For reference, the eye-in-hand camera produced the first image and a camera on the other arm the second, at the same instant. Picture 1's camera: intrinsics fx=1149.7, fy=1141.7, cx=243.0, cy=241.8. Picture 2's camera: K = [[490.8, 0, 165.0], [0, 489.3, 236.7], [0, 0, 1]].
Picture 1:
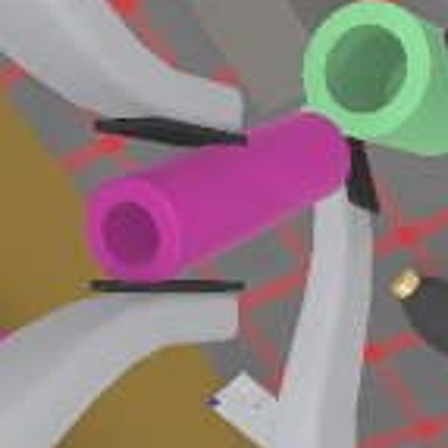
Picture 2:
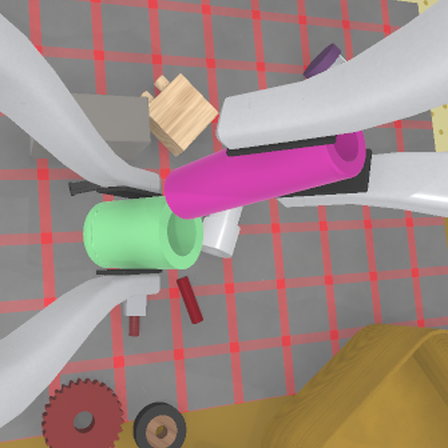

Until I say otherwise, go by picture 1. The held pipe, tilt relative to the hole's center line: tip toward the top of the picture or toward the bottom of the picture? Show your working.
Tip at [308, 156]
50 mm back along its center line: [131, 234]
If it were straight, that would be at [125, 119]
The difference has a component of 108.6 px toward the bottom of the picture
At about 7.93 px/mm, that's 108.6 / 7.93 = 13.7 mm
Its tail end leans asin(13.7 / 50) = 16° that way, so its tip points toward the top of the picture
So: up

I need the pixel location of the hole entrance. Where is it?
[364, 69]

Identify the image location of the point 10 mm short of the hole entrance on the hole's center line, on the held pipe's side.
[339, 59]

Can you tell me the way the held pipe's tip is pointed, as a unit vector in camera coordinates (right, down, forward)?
[0.49, -0.26, 0.83]

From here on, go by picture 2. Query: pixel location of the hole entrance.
[182, 231]

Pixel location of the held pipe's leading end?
[185, 193]

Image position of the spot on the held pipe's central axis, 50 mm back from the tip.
[344, 140]

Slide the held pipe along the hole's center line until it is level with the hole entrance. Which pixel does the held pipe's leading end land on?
[155, 196]

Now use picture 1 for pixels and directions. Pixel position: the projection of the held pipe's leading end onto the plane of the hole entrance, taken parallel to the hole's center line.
[337, 161]

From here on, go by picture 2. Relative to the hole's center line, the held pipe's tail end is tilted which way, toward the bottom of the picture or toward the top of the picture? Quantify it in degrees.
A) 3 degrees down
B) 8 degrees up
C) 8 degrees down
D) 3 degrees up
B

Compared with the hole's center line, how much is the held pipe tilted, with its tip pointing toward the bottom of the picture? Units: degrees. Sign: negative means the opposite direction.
8
